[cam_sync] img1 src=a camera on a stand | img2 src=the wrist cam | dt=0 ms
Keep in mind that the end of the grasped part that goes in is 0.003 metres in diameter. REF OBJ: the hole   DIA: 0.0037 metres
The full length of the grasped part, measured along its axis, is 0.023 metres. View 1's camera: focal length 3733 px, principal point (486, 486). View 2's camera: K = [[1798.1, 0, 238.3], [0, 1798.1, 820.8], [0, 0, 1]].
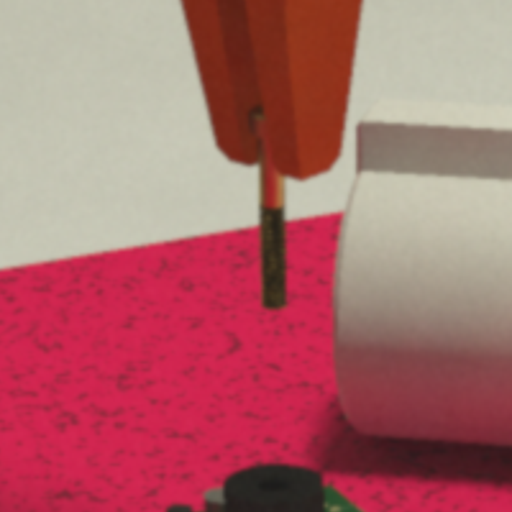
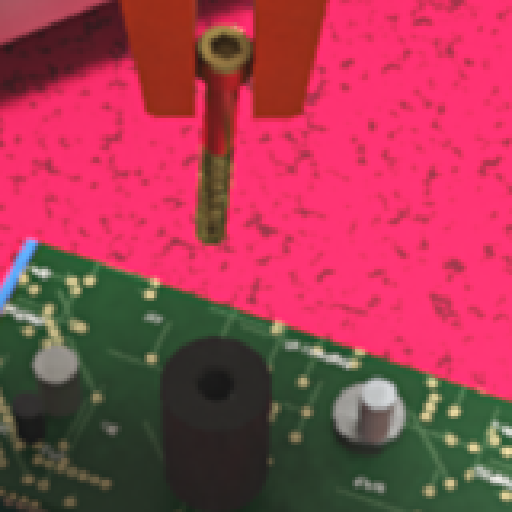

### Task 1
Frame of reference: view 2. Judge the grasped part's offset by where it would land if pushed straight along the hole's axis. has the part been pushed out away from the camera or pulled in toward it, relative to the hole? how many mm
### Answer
pushed out away from the camera, 1.5 mm

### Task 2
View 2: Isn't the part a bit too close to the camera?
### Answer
No

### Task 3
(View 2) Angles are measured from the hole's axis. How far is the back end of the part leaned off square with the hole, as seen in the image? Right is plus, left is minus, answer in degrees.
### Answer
3°

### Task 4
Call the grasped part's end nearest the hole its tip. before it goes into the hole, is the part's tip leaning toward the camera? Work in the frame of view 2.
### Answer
no
